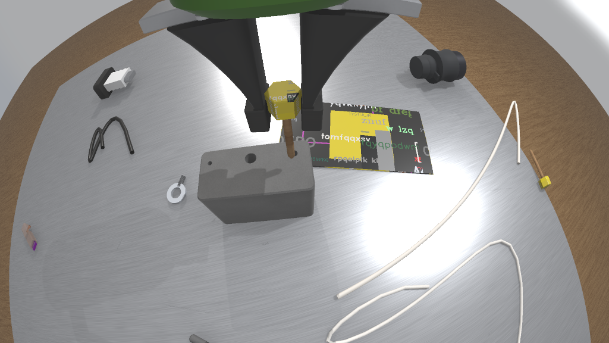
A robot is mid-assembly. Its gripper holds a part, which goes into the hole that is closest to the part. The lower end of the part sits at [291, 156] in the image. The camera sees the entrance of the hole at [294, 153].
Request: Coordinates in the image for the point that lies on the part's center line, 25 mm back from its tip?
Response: [288, 130]
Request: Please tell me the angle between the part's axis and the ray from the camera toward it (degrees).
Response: 32.4
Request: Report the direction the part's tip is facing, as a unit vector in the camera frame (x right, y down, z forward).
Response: [0.03, 0.48, 0.88]
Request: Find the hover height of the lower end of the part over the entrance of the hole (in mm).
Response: 11.0
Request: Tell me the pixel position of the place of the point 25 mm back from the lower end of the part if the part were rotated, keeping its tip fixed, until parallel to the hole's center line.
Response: [288, 130]
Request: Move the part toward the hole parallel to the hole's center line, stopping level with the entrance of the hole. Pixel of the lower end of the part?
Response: [292, 166]
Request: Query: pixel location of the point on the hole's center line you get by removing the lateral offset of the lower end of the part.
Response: [293, 143]
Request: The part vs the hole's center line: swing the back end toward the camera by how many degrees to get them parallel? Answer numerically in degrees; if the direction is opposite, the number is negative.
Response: 0.0
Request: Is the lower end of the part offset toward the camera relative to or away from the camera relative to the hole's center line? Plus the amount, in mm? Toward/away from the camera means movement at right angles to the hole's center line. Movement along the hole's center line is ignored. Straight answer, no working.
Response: 9.5 mm toward
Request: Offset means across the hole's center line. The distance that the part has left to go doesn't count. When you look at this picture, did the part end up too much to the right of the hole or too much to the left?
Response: left
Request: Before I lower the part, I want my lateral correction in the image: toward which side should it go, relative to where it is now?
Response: The right.
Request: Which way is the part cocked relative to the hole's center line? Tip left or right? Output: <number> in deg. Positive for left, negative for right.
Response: -0.4
